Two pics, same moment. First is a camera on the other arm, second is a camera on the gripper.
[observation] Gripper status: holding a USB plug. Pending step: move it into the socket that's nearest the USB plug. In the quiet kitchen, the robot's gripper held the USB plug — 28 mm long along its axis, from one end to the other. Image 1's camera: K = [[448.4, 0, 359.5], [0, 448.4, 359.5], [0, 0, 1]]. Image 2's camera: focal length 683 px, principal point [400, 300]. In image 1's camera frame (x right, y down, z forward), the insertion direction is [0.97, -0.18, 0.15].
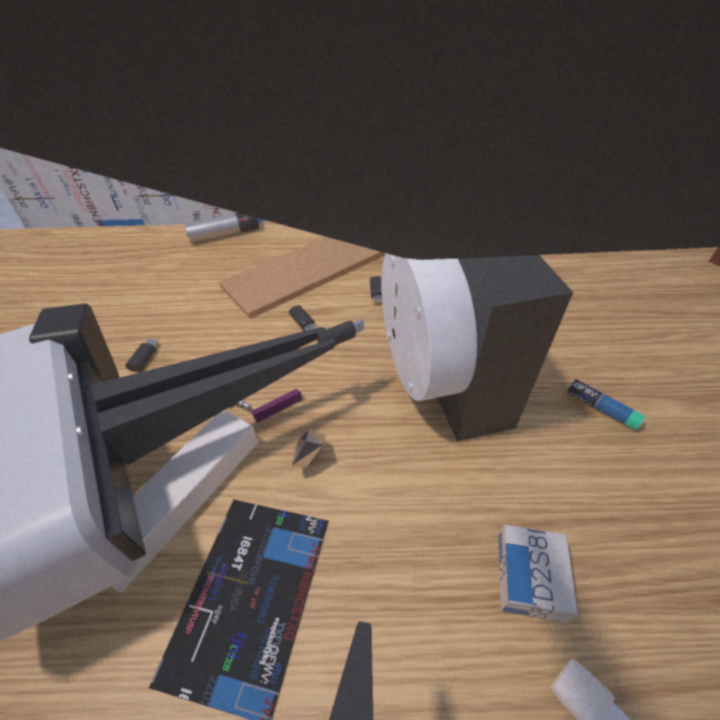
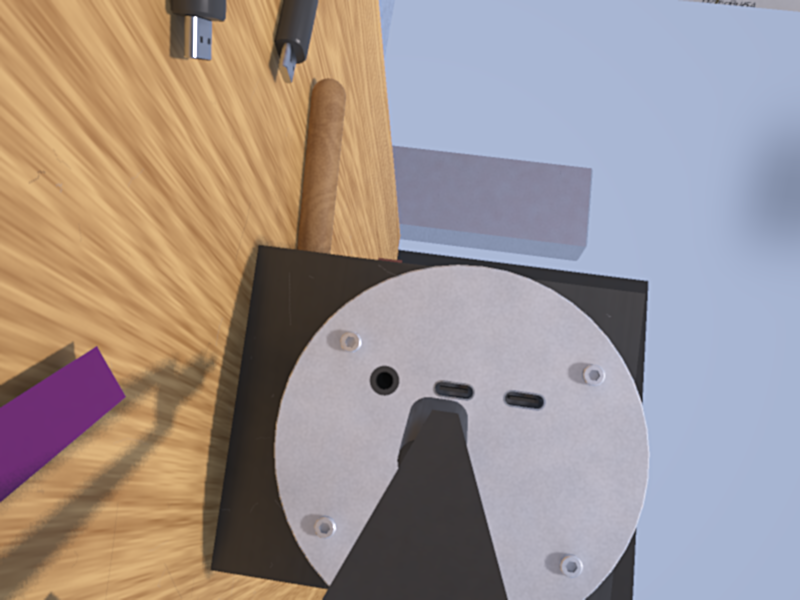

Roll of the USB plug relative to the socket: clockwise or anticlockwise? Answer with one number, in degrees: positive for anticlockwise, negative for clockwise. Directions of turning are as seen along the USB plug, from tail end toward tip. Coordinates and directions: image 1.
0

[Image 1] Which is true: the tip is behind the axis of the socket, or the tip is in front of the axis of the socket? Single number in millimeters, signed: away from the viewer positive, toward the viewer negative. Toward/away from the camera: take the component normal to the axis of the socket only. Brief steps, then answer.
Tip at [363, 324], socket at [395, 312]
Gap along the axis ≈ 19.5 mm
Pushed straight in, it lands at [395, 318]
Its miss has a component of 0.2 px away from the viewer
Scale that way ≈ 0.42 px/mm
Offset = 0.2 / 0.42 = 0.5 mm
=> 0.5

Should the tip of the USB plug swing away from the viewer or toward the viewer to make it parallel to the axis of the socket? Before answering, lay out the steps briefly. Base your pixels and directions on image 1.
If it were straight, the USB plug would be seen about 80° from end-on
It's seen about 69° from end-on
Its tail end leans 80 - 69 = 11° toward the viewer, so its tip points away from the viewer
=> Toward

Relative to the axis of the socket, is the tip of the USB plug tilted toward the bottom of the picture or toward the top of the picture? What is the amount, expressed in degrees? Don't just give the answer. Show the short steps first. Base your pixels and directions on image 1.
Tip at [363, 324]
20 mm back along its center line: [332, 336]
If it were straight, that would be at [329, 330]
The difference has a component of 6.8 px toward the bottom of the picture
At about 1.77 px/mm, that's 6.8 / 1.77 = 3.8 mm
Its tail end leans asin(3.8 / 20) = 11° that way, so its tip points toward the top of the picture
=> Up, 11°
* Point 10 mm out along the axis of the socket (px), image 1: [378, 315]
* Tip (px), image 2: [440, 404]
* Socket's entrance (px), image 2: [453, 390]
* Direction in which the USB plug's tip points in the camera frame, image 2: [0.11, -0.20, 0.97]
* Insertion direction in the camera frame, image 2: [0.06, 0.07, 1.00]
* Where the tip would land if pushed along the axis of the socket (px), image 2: [441, 397]

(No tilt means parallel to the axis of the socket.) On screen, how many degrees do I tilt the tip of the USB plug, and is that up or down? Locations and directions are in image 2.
15°, down

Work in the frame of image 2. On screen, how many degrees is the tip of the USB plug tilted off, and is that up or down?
15°, up
